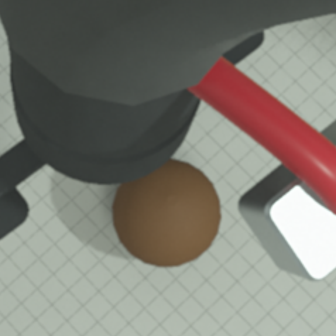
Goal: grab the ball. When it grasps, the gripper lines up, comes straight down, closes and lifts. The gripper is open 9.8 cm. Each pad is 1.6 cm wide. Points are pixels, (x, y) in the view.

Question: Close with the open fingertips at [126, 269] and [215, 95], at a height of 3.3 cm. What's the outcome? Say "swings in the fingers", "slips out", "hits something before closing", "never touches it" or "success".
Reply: success
